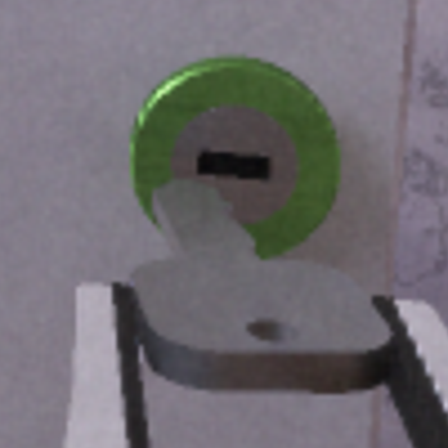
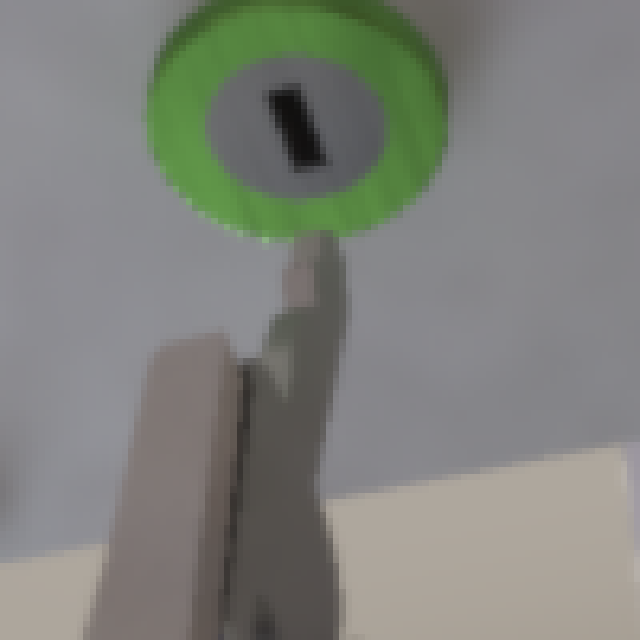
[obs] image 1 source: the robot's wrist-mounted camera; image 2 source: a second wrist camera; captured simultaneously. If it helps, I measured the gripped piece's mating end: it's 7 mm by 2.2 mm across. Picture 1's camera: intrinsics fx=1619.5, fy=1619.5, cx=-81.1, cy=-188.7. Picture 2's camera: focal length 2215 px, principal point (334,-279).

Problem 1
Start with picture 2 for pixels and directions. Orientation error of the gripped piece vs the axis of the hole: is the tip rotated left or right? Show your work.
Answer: Tip at (324,247)
30 mm back along its center line: (259,545)
If it were straight, that would be at (309,605)
The difference has a component of 52.9 px left
At about 17.59 px/mm, that's 52.9 / 17.59 = 3.0 mm
Its tail end leans asin(3.0 / 30) = 6° that way, so its tip points right
So: Right
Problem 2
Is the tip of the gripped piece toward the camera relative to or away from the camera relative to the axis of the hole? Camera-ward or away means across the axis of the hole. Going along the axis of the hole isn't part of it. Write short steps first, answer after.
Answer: Picture 2: tip at (324,247), hole at (296,128)
Picture 1: tip at (182,190), hole at (234,165)
Let g be the gap along the axis, d the offset away from picture 2's camera, and s the offset to the right in picture 2
s ≈ 2.4 mm
In picture 2 it looks 8.0 mm out along the axis: 0.63 g + 0.78 d - 0.01 s = 8.0
In picture 1 it looks 2.0 mm out along the axis: 0.34 g - 0.47 d + 0.82 s = 2.0
Solving: g = 6.8 mm, d = 4.8 mm
So: Away
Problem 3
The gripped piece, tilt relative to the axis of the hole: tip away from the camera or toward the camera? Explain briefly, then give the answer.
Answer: If it were straight, the gripped piece would be seen about 42° from end-on
It's seen about 34° from end-on
Its tail end leans 42 - 34 = 8° toward the camera, so its tip points away from the camera
So: Away
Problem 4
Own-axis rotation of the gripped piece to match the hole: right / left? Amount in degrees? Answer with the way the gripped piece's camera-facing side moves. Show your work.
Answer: Across its tip, its midline runs from (309,250) to (339,244)
Matched to the hole, that would run from (309,250) to (339,245)
So it's rolled about 1° left
So: Right, 1 deg
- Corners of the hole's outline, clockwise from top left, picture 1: (198,149), (271,156), (270,181), (197,174)
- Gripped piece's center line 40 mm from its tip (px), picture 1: (279,365)
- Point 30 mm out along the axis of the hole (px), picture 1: (249,288)
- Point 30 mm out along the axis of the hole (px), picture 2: (276,452)
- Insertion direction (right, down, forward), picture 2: [0.03, -0.47, 0.88]
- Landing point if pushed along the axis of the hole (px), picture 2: (327,183)
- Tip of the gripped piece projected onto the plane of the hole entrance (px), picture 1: (182,166)
